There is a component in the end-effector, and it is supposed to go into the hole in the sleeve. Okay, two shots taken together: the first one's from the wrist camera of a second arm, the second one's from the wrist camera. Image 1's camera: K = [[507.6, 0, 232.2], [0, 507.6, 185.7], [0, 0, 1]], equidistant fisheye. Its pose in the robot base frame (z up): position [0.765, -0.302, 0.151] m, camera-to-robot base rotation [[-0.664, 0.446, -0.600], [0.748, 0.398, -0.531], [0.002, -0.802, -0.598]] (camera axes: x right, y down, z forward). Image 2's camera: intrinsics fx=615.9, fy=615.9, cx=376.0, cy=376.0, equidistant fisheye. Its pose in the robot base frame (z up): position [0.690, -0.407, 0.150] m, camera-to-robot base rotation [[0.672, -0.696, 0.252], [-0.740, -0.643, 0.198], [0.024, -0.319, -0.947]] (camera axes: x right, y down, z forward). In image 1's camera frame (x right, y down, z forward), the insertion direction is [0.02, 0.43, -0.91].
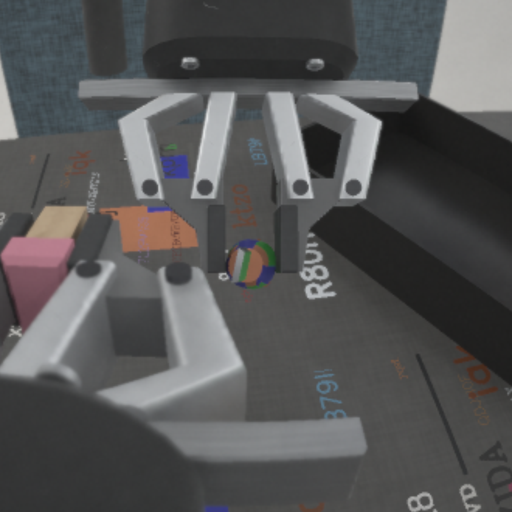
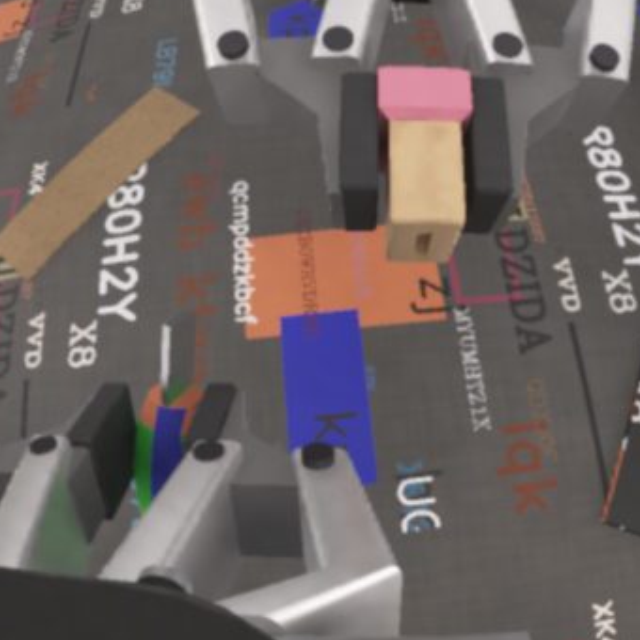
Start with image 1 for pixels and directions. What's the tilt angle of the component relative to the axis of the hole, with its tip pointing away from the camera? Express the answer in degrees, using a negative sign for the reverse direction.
-30
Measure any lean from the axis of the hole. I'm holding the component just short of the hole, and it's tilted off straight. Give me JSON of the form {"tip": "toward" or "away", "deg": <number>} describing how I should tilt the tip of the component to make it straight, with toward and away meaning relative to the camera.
{"tip": "away", "deg": 30}
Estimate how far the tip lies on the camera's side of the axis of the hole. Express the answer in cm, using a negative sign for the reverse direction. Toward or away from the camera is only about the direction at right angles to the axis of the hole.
-0.27
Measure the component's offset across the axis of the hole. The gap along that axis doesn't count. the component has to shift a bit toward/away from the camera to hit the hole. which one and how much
toward, 2.7 mm
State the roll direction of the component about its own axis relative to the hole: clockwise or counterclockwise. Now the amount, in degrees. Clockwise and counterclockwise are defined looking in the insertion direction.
10 degrees counterclockwise
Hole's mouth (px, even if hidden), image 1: (71, 239)
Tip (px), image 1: (238, 266)
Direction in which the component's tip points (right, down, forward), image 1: [-0.15, -0.13, -0.98]
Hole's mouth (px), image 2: (422, 244)
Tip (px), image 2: (179, 317)
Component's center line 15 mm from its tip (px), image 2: (175, 399)
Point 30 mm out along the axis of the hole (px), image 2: (424, 461)
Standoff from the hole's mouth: 0.78 cm
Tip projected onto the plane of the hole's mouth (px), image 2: (182, 271)
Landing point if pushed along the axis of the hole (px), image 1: (238, 285)
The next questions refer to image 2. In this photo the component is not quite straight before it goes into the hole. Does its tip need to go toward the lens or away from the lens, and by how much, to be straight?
Away from the lens, 34°
